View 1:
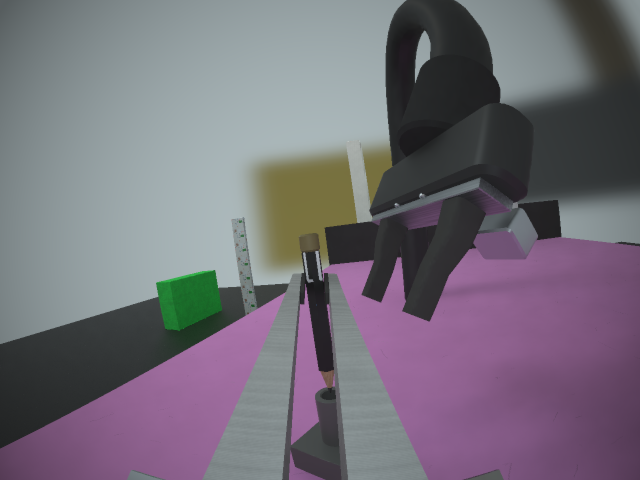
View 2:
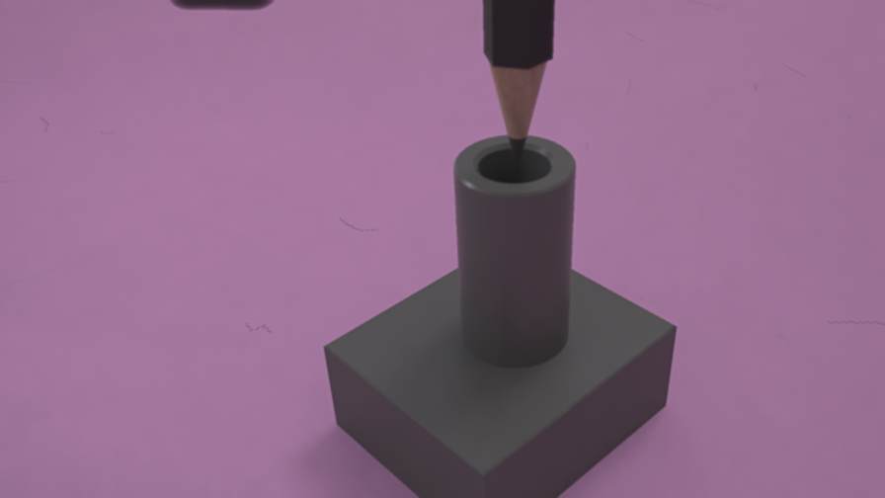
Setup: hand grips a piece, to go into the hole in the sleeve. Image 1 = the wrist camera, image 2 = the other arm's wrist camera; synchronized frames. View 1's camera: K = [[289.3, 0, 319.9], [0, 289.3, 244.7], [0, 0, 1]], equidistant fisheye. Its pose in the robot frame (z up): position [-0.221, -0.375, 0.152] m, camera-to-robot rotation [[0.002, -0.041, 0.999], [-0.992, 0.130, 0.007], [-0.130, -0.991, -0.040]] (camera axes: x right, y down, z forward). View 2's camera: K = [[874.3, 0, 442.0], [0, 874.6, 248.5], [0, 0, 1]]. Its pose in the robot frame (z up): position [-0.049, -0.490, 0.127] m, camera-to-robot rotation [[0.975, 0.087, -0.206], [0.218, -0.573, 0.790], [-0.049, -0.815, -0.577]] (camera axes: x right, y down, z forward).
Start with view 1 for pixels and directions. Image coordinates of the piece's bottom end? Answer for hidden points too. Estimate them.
[330, 392]
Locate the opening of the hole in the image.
[330, 394]
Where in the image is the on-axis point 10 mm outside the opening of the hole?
[328, 380]
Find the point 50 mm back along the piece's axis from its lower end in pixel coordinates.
[319, 315]
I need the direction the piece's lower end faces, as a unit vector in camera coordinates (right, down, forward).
[0.13, 0.99, 0.04]
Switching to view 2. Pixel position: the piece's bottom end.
[517, 158]
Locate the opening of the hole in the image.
[514, 162]
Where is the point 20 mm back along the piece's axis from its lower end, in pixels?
[518, 38]
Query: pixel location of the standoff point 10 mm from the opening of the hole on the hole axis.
[514, 105]
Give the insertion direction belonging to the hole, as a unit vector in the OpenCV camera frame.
[0.05, 0.81, 0.58]
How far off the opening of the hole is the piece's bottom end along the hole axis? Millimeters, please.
0.8 mm
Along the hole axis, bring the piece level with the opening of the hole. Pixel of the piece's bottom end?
[517, 162]
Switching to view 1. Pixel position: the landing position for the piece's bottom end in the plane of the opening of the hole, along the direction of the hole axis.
[330, 393]
